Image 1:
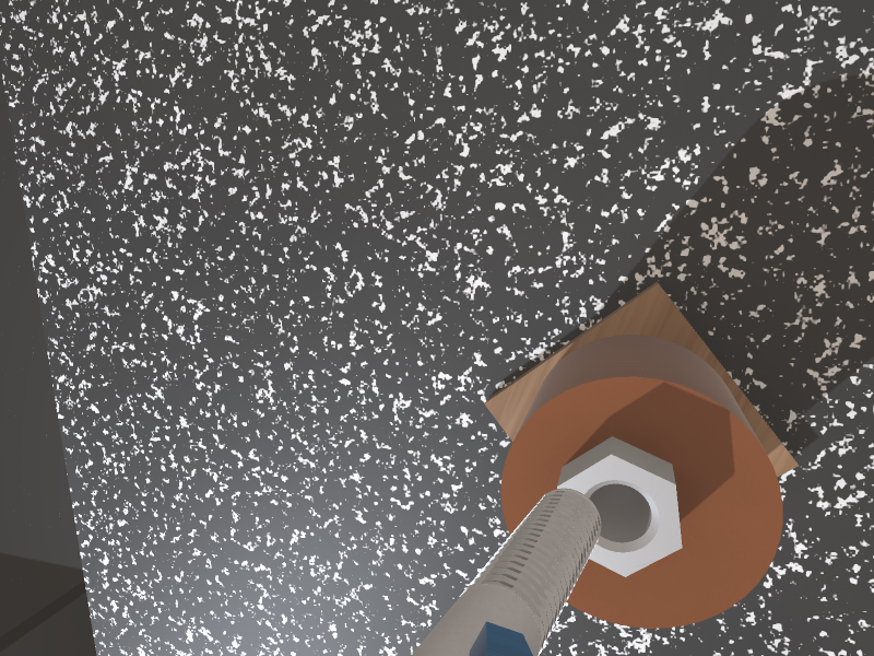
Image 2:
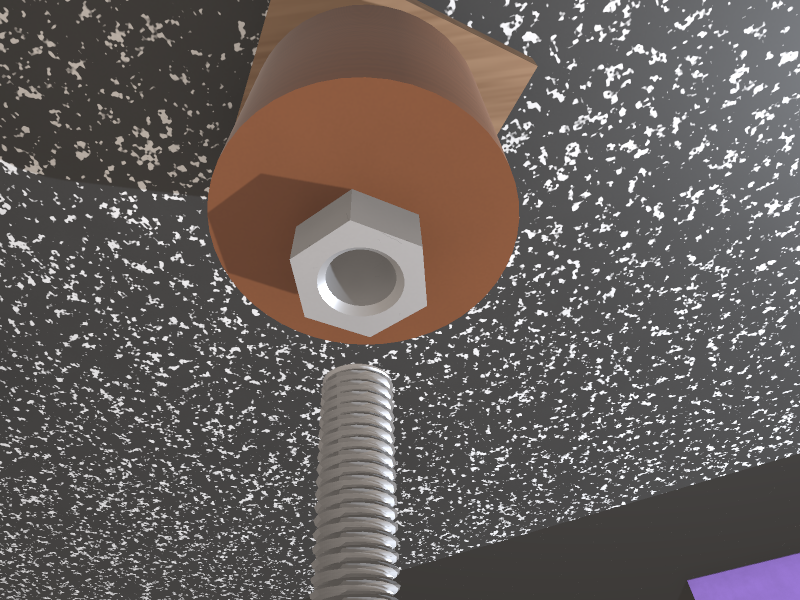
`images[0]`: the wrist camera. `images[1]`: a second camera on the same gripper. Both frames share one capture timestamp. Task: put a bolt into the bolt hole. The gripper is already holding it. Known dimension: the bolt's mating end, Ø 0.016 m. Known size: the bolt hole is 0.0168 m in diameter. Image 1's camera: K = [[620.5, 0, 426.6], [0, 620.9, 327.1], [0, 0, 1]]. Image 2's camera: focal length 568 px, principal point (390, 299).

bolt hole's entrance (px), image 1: (618, 516)
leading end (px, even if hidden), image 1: (569, 519)
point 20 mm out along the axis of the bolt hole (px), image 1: (617, 555)
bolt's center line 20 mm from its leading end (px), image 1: (546, 553)
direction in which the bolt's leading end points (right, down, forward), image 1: [0.45, -0.09, 0.89]
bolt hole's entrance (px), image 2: (360, 283)
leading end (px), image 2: (357, 381)
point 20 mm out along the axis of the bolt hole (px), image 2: (359, 343)
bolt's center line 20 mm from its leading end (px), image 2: (356, 466)
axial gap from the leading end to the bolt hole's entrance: 1.86 cm
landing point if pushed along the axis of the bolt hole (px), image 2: (359, 325)
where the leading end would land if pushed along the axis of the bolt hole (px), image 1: (575, 486)

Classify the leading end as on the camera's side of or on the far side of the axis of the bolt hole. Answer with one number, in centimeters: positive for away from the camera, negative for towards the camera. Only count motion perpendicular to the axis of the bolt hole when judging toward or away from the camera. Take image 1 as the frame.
-0.63

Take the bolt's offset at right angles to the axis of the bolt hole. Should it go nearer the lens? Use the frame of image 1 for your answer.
No

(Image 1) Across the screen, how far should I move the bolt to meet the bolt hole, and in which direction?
11.8 mm to the right

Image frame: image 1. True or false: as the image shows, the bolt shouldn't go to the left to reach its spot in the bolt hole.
True

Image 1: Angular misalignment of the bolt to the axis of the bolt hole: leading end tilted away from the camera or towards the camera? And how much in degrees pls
3.7° away
